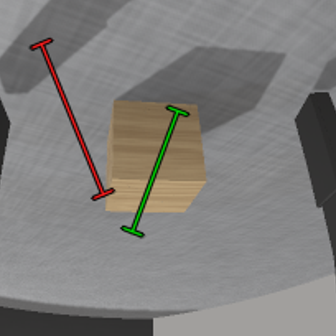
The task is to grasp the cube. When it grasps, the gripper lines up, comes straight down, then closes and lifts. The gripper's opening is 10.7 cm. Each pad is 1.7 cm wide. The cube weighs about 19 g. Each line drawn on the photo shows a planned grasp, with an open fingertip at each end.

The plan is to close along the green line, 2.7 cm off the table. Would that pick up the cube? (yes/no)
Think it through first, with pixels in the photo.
Open fingertips: [132, 231] and [177, 111]
Way in: clear.
The fingers overlap it by 0.4 cm from their tips.
Width at the pads: 3.1 cm
Once gripped, the pads press on it head-on.
Weight: about 19 g
Center of mass: [150, 159], 0.1 cm horizontally from the middle of where it's gripped
The pads can hold that.
Answer: yes
